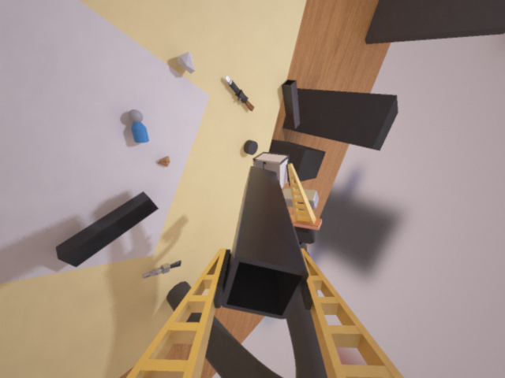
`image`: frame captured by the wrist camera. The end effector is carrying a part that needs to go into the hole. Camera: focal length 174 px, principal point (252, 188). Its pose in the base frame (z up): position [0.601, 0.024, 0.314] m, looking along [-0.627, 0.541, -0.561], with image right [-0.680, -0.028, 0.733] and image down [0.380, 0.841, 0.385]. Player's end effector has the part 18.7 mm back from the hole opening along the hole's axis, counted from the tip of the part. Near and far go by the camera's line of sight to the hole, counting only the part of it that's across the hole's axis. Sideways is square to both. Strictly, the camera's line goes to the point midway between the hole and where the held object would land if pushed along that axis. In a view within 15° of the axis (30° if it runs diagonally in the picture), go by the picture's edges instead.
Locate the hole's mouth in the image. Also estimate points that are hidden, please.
(266, 174)

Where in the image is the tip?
(260, 181)

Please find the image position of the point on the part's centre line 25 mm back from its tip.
(260, 190)

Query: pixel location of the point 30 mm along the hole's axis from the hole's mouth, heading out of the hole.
(253, 185)

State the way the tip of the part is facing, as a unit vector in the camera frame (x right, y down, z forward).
[0.03, -0.38, 0.92]

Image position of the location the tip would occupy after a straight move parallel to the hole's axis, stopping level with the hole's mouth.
(268, 174)

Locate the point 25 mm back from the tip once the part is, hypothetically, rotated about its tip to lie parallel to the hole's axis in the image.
(247, 192)

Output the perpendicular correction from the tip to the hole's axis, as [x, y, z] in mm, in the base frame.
[0.4, 0.2, -2.2]

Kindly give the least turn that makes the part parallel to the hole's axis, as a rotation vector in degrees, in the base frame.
[-3, 29, 11]

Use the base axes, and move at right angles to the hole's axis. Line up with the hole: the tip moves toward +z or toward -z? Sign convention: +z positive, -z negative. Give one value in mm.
-2

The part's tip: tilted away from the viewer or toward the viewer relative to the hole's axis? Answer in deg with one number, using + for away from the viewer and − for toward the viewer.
27.9

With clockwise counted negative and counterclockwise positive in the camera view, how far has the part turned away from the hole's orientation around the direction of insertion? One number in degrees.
-17.1°

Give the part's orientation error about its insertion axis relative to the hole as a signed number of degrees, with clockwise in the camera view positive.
17.1°

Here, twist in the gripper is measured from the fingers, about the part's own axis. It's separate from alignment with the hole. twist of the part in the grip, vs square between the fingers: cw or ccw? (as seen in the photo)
cw

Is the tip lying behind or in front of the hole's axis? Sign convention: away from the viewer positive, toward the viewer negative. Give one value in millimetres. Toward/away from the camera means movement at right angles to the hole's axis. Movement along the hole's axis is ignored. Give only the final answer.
-2

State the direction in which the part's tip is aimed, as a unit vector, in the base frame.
[-0.75, 0.18, -0.64]
